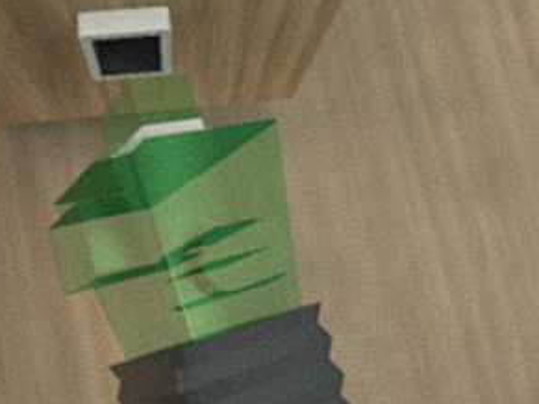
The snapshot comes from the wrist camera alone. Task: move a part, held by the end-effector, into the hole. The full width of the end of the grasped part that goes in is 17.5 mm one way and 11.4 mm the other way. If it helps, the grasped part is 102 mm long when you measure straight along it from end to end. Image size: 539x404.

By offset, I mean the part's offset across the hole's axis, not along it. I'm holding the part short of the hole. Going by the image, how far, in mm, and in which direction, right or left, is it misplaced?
1 mm, right

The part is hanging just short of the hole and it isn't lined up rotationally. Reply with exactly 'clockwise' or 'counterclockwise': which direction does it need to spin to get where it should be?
counterclockwise

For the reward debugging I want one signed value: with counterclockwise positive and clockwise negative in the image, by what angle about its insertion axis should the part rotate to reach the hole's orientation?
24.3°

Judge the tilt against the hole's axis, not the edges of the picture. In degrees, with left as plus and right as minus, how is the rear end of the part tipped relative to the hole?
-10.1°

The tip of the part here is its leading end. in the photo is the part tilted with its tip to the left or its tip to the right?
left
